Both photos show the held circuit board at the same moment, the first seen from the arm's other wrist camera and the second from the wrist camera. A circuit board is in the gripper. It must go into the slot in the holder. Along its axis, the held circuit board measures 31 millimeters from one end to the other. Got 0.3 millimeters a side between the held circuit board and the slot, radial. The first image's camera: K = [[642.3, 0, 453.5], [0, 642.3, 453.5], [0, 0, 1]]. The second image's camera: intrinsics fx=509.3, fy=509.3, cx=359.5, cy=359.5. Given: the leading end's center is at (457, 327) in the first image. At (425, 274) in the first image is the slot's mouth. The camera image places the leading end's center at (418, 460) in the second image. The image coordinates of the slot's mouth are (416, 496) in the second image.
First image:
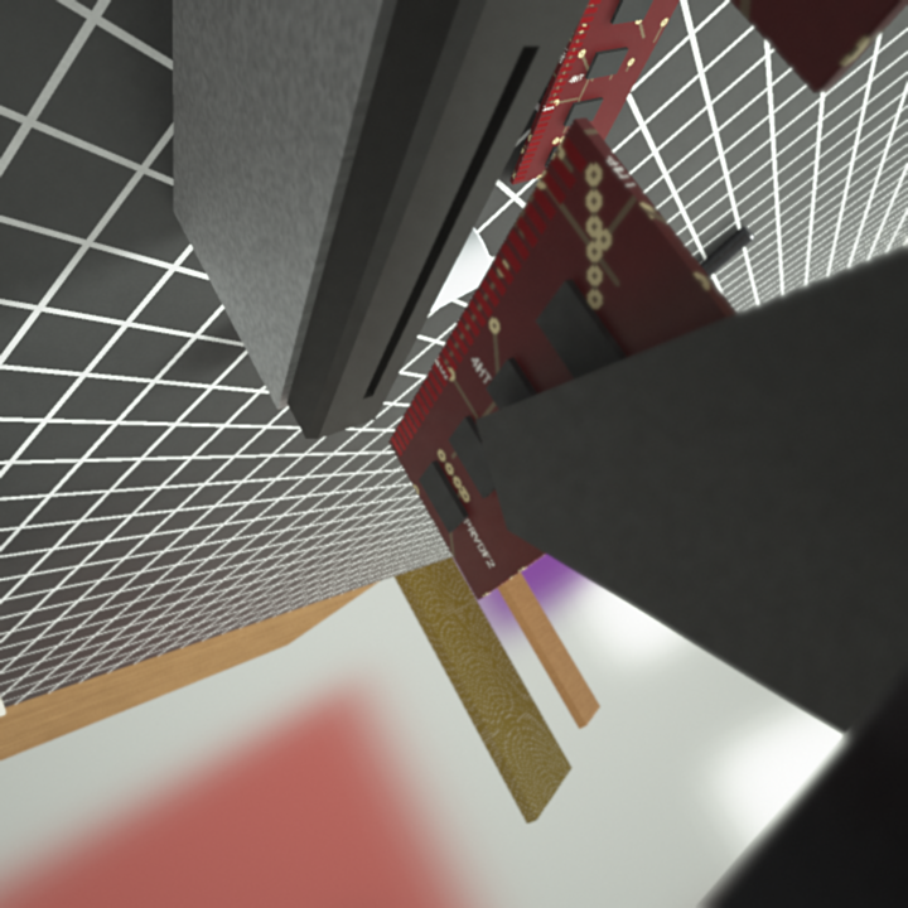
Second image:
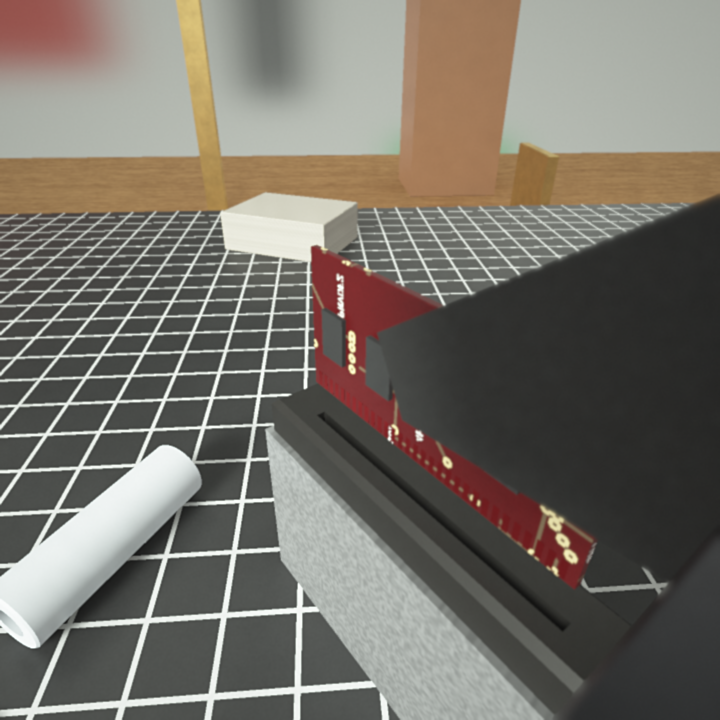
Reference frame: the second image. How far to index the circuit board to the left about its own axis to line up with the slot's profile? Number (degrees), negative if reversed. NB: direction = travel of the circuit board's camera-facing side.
0

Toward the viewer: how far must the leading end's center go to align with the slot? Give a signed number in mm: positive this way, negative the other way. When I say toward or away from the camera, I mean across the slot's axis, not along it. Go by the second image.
0

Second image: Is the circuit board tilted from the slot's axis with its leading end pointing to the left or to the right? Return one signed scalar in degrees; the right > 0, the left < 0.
0
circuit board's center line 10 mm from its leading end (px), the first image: (494, 387)
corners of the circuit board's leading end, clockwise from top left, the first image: (567, 127), (579, 126), (397, 435), (389, 437)
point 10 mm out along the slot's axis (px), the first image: (461, 331)
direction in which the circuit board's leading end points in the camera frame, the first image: [-0.49, -0.83, 0.25]
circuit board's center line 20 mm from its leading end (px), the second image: (426, 367)
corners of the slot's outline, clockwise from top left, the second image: (318, 416), (325, 412), (567, 620), (559, 628)
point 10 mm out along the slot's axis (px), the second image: (419, 457)
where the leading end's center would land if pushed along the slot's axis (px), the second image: (415, 495)
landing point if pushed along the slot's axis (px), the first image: (424, 275)
